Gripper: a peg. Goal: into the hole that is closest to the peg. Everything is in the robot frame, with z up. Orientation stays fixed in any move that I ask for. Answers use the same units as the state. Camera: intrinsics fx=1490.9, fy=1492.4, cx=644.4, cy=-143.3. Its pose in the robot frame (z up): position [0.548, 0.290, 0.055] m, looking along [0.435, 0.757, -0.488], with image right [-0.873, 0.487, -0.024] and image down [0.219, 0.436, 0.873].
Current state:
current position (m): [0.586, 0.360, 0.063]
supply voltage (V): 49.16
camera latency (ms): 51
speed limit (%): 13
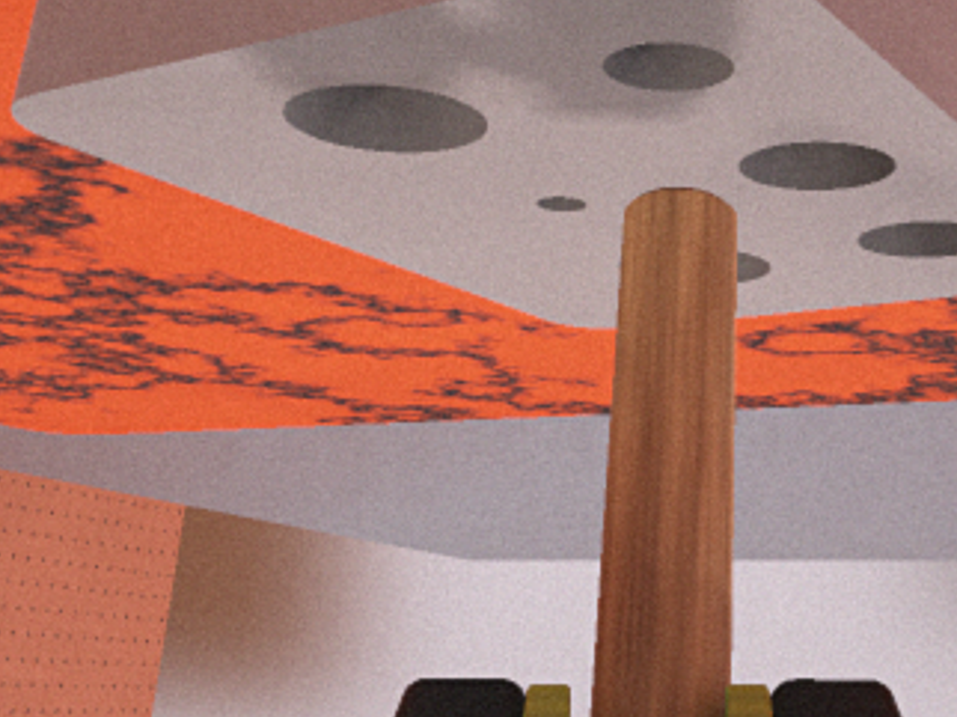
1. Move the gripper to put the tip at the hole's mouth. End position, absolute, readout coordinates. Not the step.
[0.585, 0.357, 0.056]

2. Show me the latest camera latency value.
51 ms
